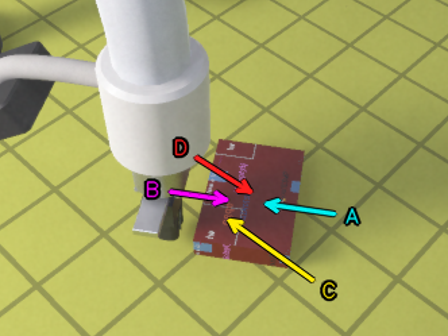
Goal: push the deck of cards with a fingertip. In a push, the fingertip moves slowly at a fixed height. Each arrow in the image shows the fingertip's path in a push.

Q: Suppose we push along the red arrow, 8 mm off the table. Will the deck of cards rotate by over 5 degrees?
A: Yes.
